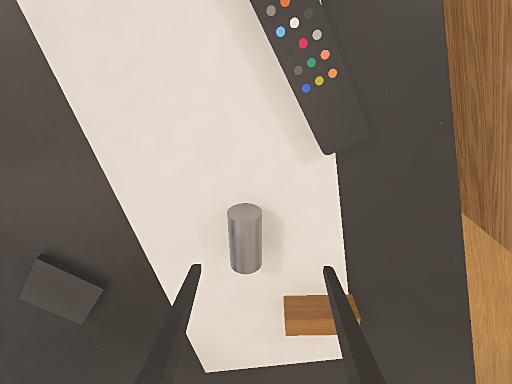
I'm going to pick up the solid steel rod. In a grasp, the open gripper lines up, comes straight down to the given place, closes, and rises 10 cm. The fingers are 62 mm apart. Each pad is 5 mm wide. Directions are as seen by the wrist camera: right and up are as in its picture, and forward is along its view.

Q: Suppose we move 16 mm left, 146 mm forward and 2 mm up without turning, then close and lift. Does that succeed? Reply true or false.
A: false

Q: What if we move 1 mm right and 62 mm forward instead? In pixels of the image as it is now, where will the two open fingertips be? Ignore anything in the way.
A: [219, 243] and [303, 245]

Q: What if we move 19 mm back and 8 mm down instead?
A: [192, 296] and [333, 299]

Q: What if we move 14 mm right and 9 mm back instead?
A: [225, 271] and [356, 274]

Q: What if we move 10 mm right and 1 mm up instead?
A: [220, 265] and [342, 267]

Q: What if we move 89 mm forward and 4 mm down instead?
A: [222, 242] and [297, 243]

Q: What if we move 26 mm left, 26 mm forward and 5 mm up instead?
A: [167, 246] and [270, 247]

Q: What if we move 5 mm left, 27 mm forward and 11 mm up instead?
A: [201, 237] and [303, 238]

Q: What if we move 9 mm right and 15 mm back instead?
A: [214, 275] and [351, 278]
